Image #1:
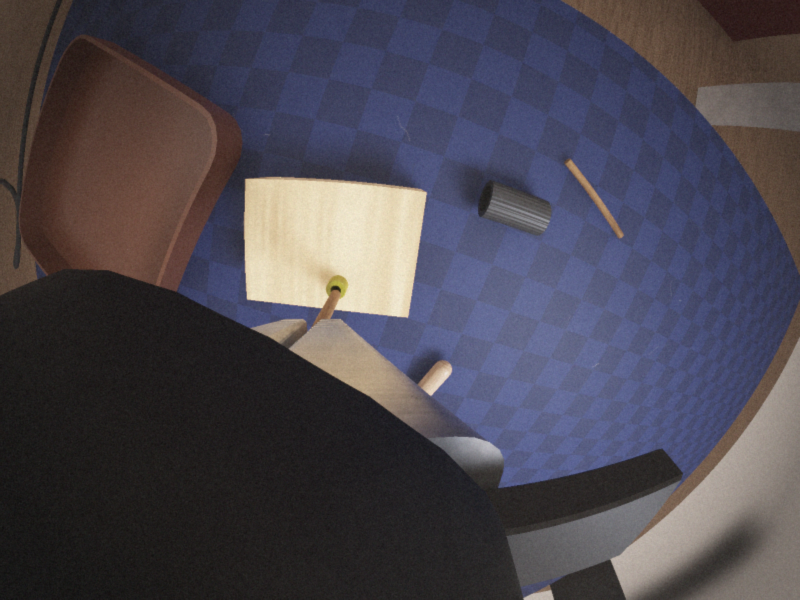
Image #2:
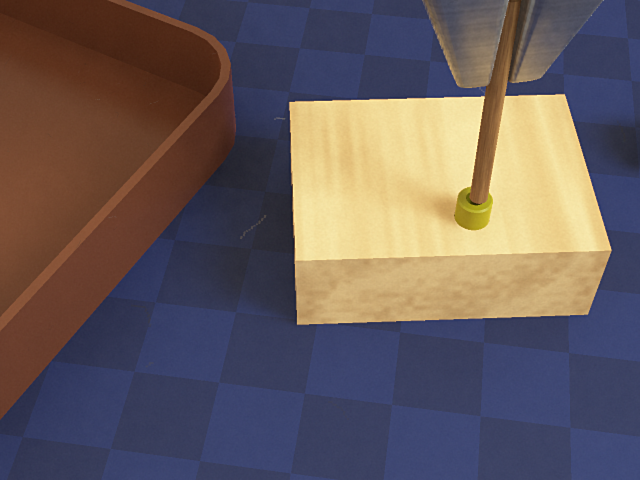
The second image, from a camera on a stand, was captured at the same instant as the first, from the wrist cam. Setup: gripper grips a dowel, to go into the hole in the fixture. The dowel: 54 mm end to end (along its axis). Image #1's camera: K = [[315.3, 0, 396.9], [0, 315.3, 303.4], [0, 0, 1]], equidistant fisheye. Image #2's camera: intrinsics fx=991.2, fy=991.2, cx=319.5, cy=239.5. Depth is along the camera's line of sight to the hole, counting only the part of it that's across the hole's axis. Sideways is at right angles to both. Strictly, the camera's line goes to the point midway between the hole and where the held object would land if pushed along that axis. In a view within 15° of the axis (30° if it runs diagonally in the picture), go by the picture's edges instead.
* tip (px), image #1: [335, 294]
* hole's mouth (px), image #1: [335, 290]
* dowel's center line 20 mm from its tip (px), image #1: [324, 315]
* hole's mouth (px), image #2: [475, 198]
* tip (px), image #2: [478, 197]
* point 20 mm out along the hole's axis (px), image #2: [487, 135]
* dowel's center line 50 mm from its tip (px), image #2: [508, 13]
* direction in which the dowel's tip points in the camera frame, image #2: [0.01, 0.66, 0.75]
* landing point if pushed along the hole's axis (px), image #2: [477, 202]
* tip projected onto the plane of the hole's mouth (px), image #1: [336, 293]

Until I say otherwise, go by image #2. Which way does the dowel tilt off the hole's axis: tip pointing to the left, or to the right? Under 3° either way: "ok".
ok

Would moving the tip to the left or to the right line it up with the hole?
left

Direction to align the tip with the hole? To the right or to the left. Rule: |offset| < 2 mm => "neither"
neither

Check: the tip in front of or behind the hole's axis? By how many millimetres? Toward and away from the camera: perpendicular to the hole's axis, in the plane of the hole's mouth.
in front, 1.0 mm

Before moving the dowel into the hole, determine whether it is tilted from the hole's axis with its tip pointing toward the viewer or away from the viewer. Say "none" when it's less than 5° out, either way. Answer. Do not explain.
none

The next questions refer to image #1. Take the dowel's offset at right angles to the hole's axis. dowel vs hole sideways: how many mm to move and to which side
0.7 mm, left

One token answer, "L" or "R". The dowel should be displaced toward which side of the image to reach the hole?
L
